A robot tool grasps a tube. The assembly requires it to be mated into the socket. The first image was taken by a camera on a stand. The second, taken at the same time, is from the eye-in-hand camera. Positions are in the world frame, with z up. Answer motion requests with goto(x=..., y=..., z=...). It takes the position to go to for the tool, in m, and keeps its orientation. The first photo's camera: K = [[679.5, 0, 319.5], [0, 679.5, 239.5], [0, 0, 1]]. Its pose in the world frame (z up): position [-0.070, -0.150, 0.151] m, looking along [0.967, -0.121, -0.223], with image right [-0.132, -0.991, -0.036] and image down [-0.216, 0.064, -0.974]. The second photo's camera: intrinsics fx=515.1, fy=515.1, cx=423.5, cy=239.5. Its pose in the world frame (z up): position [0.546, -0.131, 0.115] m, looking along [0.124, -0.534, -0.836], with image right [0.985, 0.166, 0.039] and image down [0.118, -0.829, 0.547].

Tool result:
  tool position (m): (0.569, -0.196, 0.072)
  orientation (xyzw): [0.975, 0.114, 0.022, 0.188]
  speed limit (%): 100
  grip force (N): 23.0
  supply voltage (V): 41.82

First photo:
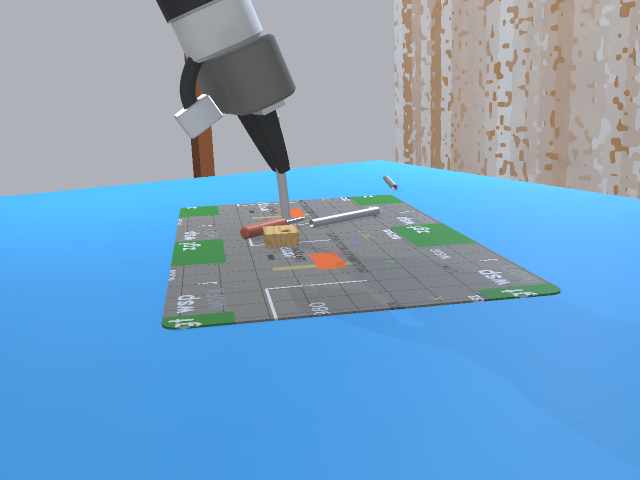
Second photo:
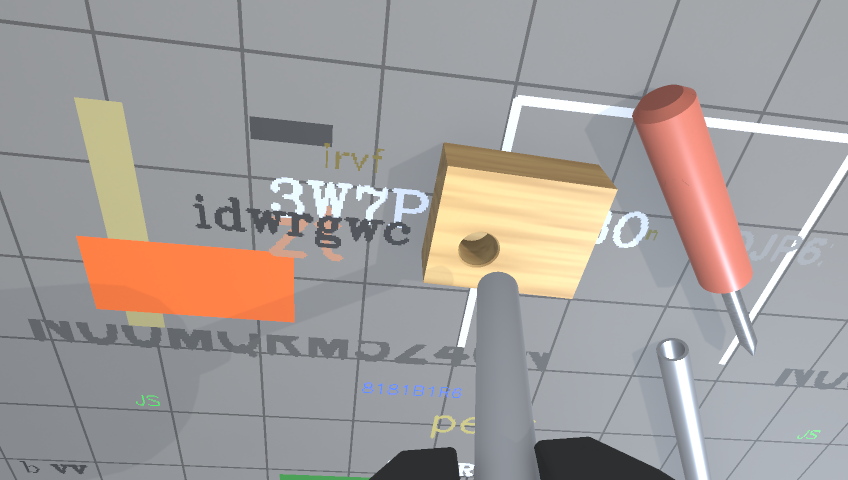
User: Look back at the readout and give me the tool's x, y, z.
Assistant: (0.569, -0.196, 0.072)
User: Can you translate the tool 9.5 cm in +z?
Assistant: goto(x=0.569, y=-0.196, z=0.167)
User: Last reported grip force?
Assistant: 23.0 N
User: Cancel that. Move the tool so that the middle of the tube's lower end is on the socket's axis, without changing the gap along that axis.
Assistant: goto(x=0.566, y=-0.194, z=0.072)
